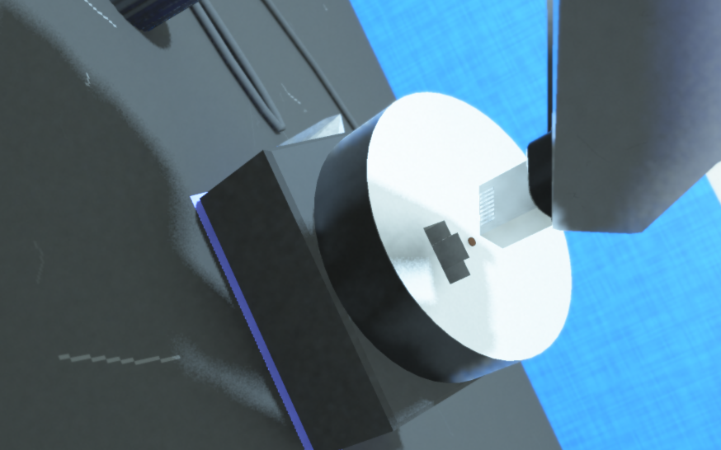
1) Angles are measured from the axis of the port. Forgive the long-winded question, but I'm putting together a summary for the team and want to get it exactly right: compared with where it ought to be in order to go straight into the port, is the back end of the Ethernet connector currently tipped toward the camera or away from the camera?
Away

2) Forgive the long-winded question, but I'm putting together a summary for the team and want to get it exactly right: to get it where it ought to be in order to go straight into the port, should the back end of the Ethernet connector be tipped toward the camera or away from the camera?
Toward

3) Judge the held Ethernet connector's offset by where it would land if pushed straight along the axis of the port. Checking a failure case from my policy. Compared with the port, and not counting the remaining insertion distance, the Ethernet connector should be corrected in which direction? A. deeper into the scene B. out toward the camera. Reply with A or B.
B

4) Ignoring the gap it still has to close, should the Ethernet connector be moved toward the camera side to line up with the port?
Yes

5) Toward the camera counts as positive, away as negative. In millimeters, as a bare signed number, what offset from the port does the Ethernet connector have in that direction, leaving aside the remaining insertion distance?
-4.0

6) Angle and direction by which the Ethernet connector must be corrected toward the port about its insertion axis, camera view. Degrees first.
37.7° counterclockwise

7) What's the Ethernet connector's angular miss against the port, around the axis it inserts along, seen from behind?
37.7 degrees clockwise

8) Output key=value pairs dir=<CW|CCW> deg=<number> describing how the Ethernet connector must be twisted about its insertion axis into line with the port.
dir=CCW deg=37.7

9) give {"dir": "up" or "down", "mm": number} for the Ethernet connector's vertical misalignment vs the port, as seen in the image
{"dir": "up", "mm": 2.1}

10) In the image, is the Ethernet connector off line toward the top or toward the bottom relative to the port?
Toward the top

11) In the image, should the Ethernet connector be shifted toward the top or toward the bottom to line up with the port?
Toward the bottom
